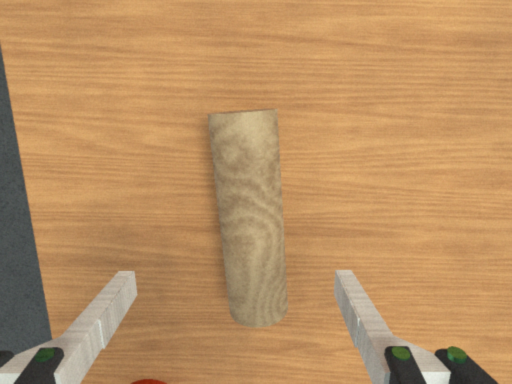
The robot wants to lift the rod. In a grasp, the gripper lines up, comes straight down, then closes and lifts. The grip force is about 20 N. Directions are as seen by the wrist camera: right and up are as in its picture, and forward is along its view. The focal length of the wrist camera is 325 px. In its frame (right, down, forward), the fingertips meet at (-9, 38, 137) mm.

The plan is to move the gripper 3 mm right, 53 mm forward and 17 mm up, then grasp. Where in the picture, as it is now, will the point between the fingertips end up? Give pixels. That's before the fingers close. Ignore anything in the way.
(246, 228)

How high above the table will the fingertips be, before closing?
39 mm

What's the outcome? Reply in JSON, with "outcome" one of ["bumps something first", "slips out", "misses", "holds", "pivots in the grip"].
{"outcome": "slips out"}

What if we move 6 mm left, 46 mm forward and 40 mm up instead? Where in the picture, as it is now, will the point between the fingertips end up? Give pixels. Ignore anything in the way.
(229, 189)

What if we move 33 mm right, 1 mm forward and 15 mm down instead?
(312, 318)
